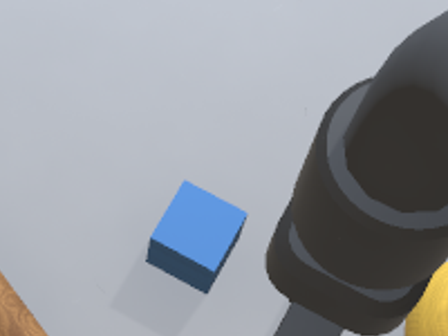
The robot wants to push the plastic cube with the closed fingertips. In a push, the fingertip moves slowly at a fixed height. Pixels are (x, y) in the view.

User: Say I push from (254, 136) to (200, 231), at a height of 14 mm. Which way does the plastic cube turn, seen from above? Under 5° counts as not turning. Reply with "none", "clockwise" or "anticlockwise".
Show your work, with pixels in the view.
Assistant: In the view, it goes mostly down.
The center of mass is at (195, 237).
The push's line passes through the center of mass.
Pushing down, through the center of mass, slides it with almost no turn.
Answer: none
